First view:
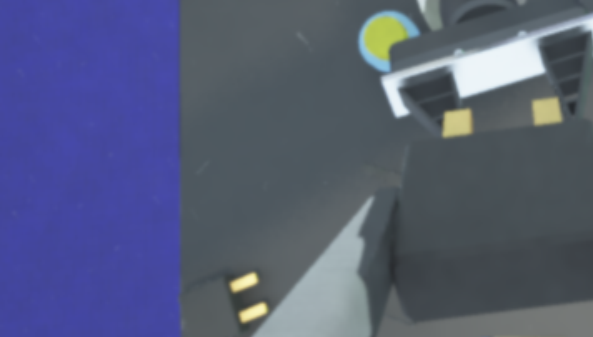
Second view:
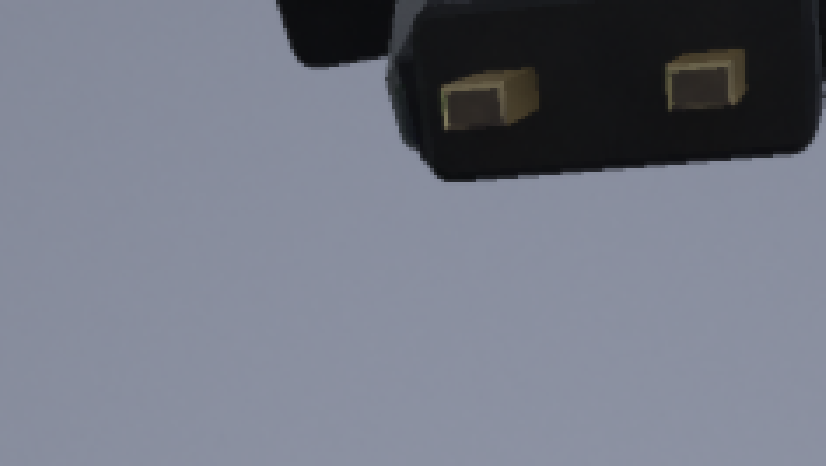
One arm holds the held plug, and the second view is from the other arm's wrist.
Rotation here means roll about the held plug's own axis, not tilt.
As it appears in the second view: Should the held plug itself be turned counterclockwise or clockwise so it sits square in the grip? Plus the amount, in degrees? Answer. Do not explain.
4 degrees counterclockwise

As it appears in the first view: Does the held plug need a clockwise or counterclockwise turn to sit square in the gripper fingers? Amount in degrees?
4 degrees clockwise

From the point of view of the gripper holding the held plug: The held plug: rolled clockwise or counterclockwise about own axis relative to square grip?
counterclockwise

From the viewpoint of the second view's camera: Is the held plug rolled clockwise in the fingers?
yes
